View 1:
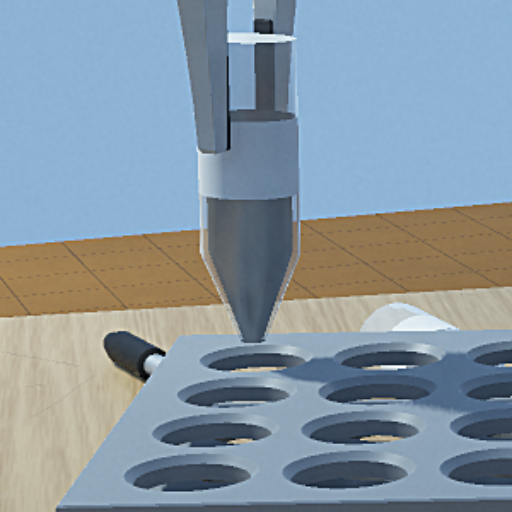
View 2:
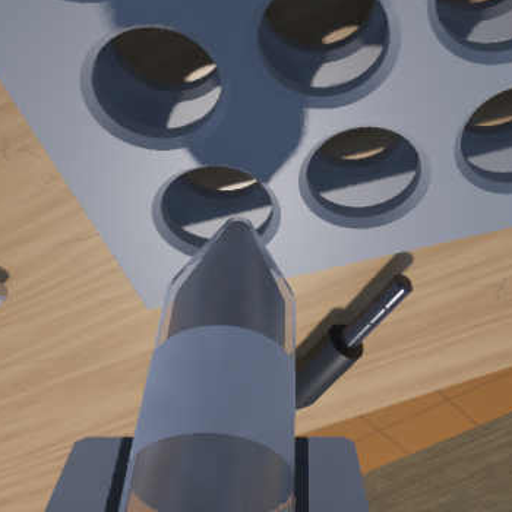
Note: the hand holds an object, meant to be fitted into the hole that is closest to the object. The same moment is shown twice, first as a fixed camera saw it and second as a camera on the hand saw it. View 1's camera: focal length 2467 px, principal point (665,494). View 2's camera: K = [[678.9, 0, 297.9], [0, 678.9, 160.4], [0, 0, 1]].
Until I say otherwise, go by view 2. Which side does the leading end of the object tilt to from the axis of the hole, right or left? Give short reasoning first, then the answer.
Leading end at (238,227)
50 mm back along its center line: (212,465)
If it were straight, that would be at (224,470)
The difference has a component of 12.3 px left
At about 7.23 px/mm, that's 12.3 / 7.23 = 1.7 mm
Its tail end leans asin(1.7 / 50) = 2° that way, so its leading end points right
Answer: Right
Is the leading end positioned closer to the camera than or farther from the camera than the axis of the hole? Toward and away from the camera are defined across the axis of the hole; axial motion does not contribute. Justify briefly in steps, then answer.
View 2: leading end at (238,227), hole at (216,215)
View 1: leading end at (253,340), hole at (256,358)
Let g be the gap along the axis, d the offset away from view 2's camera, and s the offset to the right in view 2
s ≈ 4.6 mm
In view 2 it looks 1.9 mm out along the axis: 0.67 g + 0.75 d - 0.02 s = 1.9
In view 1 it looks 4.1 mm out along the axis: 0.97 g + 0.12 d - 0.2 s = 4.1
Solving: g = 5.4 mm, d = -2.2 mm
Answer: Closer
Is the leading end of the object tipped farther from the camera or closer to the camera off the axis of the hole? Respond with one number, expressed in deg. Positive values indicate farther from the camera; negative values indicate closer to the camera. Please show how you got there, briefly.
If it were straight, the object would be seen about 43° from end-on
It's seen about 41° from end-on
Its tail end leans 43 - 41 = 2° closer to the camera, so its leading end points farther from the camera
Answer: +2
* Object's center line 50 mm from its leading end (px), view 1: (247,125)
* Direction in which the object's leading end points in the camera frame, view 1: [-0.02, 0.96, 0.27]
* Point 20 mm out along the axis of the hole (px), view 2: (209,288)
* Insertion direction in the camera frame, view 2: [-0.03, -0.60, 0.80]
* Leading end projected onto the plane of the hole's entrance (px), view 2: (239,209)
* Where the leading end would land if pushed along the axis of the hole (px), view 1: (254,363)
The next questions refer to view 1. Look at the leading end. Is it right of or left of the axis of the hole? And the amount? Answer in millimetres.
Left, 0.6 mm
